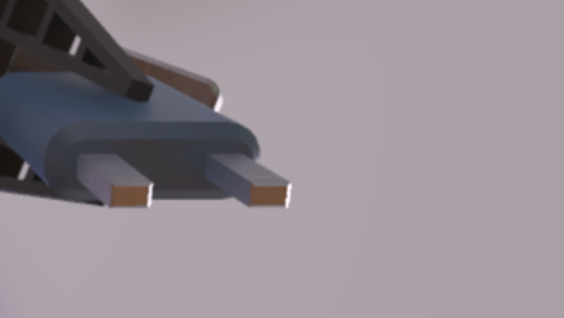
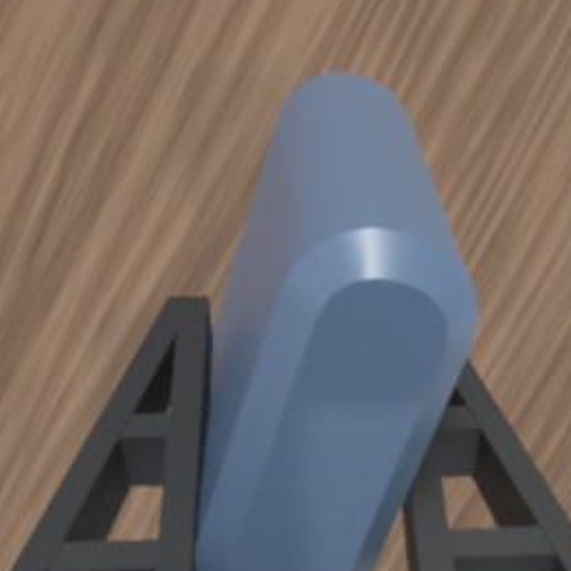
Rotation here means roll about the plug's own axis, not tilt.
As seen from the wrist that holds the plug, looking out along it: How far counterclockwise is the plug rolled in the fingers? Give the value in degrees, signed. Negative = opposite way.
-19
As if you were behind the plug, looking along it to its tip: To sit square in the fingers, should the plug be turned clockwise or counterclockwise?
counterclockwise
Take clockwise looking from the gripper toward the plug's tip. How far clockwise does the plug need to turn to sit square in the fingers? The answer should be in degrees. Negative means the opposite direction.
-19
